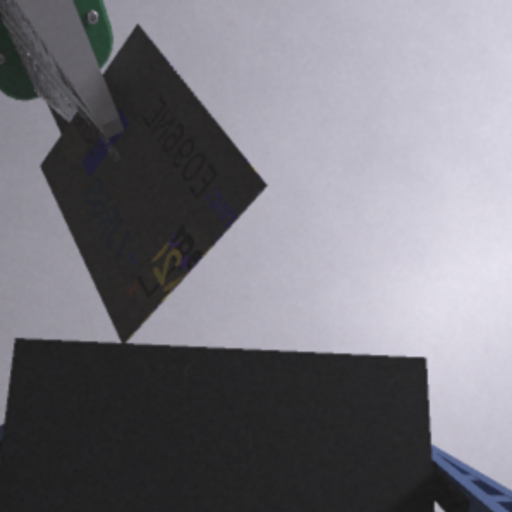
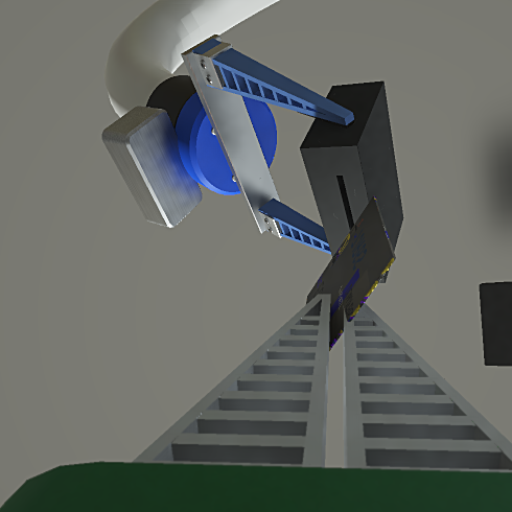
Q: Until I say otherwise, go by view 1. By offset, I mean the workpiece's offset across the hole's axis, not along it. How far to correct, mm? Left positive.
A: -8.6 mm
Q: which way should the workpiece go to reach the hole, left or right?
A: right
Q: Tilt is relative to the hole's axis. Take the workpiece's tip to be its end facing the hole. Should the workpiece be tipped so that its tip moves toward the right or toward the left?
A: Its tip should move toward the left.
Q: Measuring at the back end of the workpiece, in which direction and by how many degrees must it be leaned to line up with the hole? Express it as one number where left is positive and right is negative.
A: -25°
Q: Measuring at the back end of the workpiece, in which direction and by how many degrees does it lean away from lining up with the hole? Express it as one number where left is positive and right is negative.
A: +25°
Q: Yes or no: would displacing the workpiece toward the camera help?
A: Yes
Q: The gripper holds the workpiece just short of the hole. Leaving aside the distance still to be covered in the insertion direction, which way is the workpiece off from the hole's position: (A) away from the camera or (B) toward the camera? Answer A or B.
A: A
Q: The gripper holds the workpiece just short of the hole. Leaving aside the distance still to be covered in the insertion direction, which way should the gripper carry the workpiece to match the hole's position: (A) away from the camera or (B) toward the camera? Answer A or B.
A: B
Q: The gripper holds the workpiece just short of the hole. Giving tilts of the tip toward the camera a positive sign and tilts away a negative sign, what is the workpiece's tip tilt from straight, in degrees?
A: +21°
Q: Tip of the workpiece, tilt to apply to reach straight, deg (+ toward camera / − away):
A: -21°
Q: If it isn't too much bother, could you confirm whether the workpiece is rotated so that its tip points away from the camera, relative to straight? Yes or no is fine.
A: No
